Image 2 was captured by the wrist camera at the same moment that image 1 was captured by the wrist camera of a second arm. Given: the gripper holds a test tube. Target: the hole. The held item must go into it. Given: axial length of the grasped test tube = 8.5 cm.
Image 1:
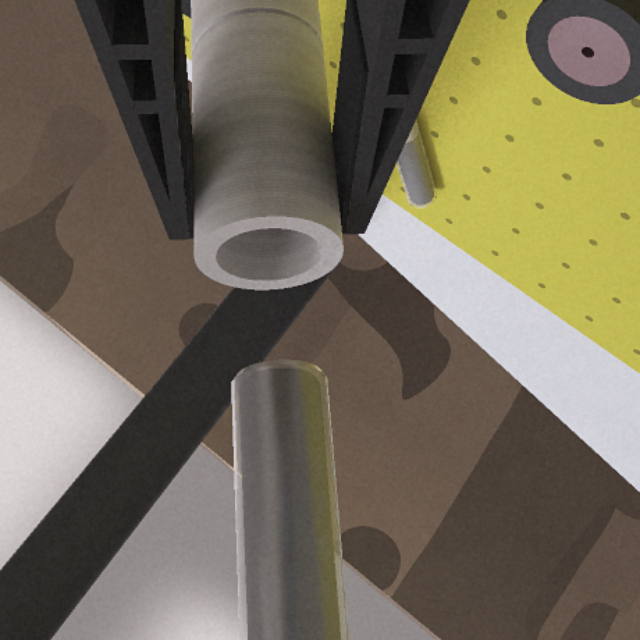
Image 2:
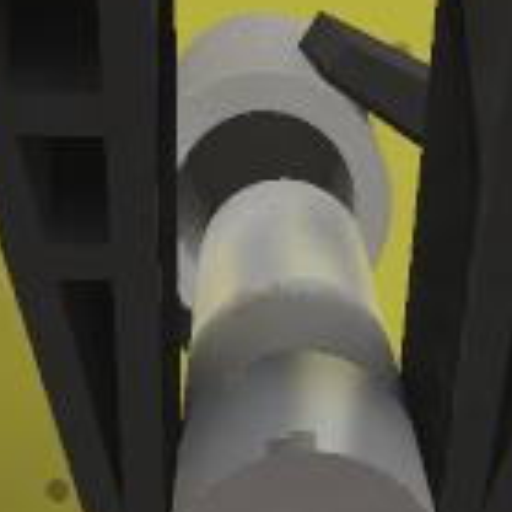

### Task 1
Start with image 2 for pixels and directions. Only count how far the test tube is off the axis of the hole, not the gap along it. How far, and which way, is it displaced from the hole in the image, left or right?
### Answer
1.4 mm right
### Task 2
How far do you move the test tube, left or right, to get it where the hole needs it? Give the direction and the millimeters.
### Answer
1.4 mm left
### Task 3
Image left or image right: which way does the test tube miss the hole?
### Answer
Image right
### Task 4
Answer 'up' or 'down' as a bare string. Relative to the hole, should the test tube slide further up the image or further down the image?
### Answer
up
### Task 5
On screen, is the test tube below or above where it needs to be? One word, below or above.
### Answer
below
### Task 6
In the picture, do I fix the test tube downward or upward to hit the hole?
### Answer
Fix it upward in the picture.
